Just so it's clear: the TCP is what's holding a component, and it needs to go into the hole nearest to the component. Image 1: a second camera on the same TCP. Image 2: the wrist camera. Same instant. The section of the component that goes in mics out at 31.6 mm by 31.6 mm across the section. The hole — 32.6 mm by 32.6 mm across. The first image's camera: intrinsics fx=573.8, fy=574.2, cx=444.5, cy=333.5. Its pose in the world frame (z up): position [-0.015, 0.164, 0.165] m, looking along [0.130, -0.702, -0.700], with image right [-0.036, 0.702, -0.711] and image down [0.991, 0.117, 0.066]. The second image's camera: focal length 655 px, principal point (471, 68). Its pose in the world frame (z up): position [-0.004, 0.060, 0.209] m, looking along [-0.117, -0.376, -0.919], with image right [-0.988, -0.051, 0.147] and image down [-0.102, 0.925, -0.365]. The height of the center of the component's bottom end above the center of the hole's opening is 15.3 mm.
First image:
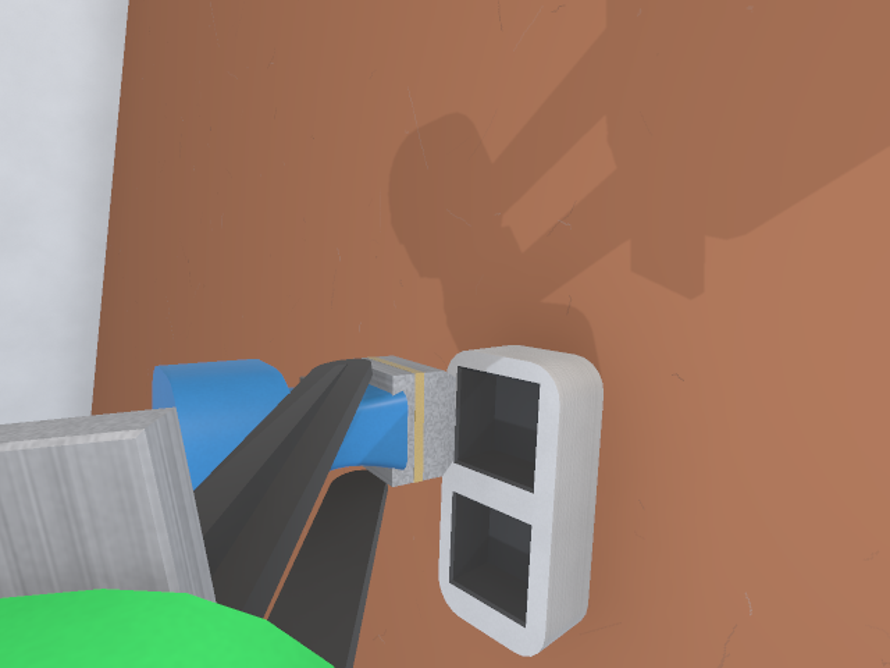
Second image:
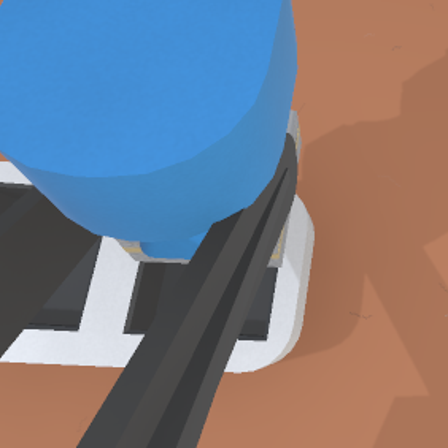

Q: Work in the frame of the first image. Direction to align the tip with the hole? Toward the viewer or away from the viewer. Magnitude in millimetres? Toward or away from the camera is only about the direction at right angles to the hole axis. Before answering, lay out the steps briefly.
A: The first image: tip at (432, 409), hole at (493, 426)
The second image: tip at (228, 207), hole at (209, 265)
Let g be the gap along the axis, d the offset away from the first image's camera, and s the offset downward in the first image
s ≈ -9.7 mm
In the first image it looks 17.3 mm out along the axis: 0.68 g + 0.74 d + 0.03 s = 17.3
In the second image it looks -13.8 mm across the axis (down is positive): -0.77 d + 0.64 s = -13.8
Solving: g = 15.1 mm, d = 9.9 mm
Answer: toward, 9.9 mm
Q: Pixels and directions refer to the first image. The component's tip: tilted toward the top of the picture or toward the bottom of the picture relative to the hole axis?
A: down
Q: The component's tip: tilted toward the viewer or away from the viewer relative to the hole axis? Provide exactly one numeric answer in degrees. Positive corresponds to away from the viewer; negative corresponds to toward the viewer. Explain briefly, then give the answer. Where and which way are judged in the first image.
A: Tip at (432, 409)
50 mm back along its center line: (277, 431)
If it were straight, that would be at (293, 440)
The difference has a component of 17.4 px away from the viewer
At about 1.84 px/mm, that's 17.4 / 1.84 = 9.5 mm
Its back end leans asin(9.5 / 50) = 11° that way, so its tip points toward the viewer
Answer: -11
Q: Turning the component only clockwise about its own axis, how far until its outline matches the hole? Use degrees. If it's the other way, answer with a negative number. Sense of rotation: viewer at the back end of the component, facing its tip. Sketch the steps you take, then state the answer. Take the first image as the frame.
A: Across its tip, its midline runs from (432, 448) to (433, 370)
Matched to the hole, that would run from (431, 447) to (433, 370)
So it's rolled about 1° anticlockwise
Answer: 1
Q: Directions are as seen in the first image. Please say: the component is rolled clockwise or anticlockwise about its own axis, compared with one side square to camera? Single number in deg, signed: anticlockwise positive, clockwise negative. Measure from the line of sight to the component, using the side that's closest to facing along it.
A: -17
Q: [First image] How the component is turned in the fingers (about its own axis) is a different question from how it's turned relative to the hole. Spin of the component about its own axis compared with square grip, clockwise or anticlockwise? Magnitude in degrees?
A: 0°
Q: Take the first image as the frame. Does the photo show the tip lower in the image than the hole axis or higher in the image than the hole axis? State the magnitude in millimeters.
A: higher, 9.7 mm
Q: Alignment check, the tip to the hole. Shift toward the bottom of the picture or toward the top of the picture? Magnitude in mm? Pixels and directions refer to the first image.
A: down, 9.7 mm
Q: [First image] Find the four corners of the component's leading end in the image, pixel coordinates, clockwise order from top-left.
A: (413, 364), (455, 377), (454, 459), (412, 438)
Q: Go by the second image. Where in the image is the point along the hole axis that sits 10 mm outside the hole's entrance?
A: (200, 262)
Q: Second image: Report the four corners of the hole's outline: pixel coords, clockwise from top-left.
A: (158, 197), (284, 207), (263, 336), (127, 329)
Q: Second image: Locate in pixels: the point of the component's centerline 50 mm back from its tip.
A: (184, 107)
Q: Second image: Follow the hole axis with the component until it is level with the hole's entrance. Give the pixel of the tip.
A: (239, 217)
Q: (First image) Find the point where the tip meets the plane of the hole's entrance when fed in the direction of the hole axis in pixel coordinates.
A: (465, 402)
